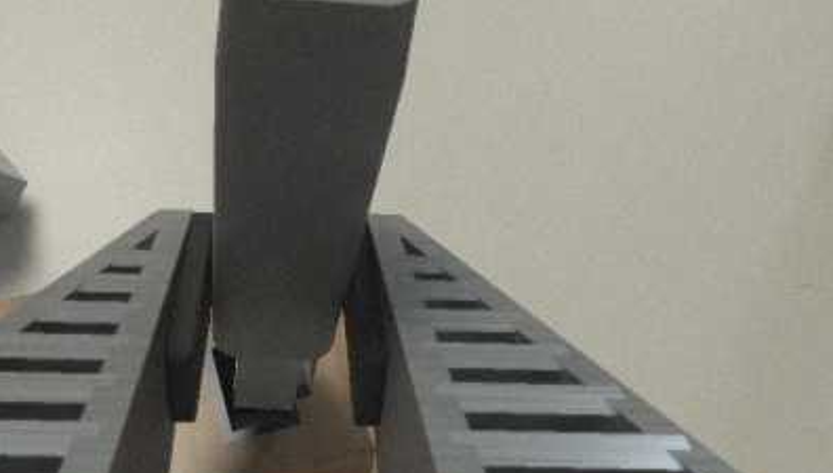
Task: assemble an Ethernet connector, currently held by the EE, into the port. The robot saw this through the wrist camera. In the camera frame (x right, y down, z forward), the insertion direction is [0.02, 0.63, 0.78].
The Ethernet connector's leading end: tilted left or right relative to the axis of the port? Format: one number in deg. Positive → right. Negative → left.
-5.1

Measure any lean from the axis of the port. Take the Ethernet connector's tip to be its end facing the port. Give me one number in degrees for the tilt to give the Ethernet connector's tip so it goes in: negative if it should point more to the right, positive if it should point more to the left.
-5.1°

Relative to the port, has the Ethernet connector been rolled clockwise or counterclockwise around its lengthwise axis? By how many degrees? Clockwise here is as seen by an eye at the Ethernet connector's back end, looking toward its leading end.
16.1 degrees clockwise

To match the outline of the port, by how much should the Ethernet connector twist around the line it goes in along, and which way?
Anticlockwise, 16.1°.

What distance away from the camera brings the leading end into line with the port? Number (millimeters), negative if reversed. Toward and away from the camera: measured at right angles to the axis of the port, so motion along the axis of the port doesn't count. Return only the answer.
0

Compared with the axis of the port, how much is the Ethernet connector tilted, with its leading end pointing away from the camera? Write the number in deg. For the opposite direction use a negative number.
4.2

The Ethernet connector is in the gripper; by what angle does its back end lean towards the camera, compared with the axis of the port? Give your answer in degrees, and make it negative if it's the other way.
4.2
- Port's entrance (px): (248, 381)
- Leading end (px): (264, 363)
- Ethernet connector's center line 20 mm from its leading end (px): (277, 265)

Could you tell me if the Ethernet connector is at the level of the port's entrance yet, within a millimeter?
No
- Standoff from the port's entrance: 4 mm
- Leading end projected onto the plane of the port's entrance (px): (265, 383)
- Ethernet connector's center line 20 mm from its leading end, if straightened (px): (257, 254)
